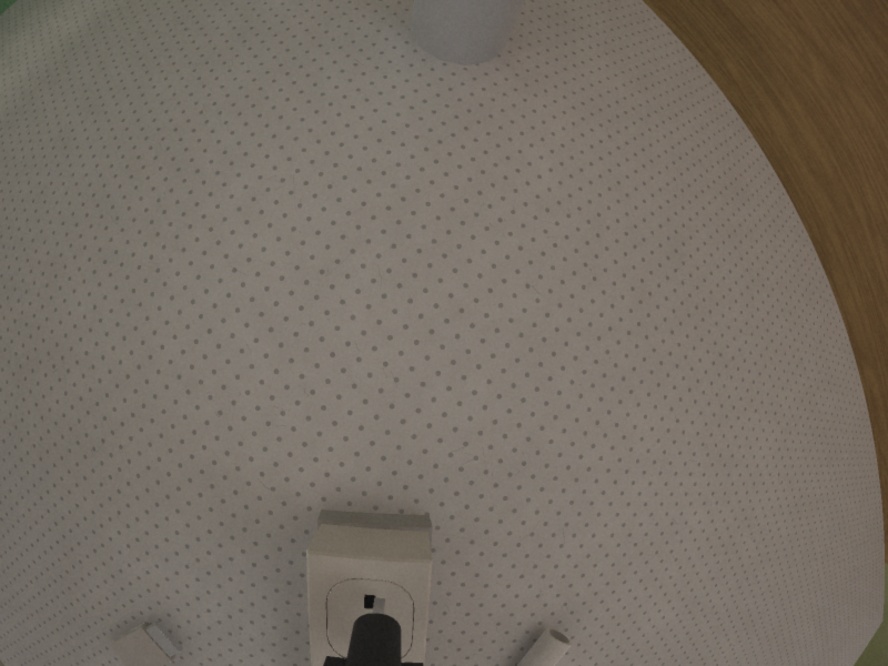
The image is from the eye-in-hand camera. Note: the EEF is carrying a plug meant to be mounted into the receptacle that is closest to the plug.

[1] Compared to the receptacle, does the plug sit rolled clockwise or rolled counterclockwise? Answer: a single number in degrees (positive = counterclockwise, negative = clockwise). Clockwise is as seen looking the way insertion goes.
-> 0
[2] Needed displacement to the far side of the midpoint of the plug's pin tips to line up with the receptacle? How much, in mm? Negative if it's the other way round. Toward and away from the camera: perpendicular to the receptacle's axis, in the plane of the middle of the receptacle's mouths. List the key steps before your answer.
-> Tip at (379, 626), receptacle at (369, 623)
Gap along the axis ≈ 4.6 mm
Pushed straight in, it lands at (379, 620)
Its miss has a component of 4.7 px to the near side
Scale that way ≈ 1.93 px/mm
Offset = 4.7 / 1.93 = 2.4 mm
Answer: 2.4
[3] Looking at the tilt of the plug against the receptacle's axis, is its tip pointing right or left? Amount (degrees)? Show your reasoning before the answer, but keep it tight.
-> Tip at (379, 626)
20 mm back along its center line: (376, 656)
If it were straight, that would be at (376, 656)
The difference has a component of 0.0 px left
At about 2.9 px/mm, that's 0.0 / 2.9 = 0.0 mm
Its tail end leans asin(0.0 / 20) = 0° that way
Answer: 0°
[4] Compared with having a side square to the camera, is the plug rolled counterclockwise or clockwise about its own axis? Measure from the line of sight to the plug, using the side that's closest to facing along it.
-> Counterclockwise
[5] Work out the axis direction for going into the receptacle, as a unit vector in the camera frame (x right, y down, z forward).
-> [-0.06, 0.08, 1.00]
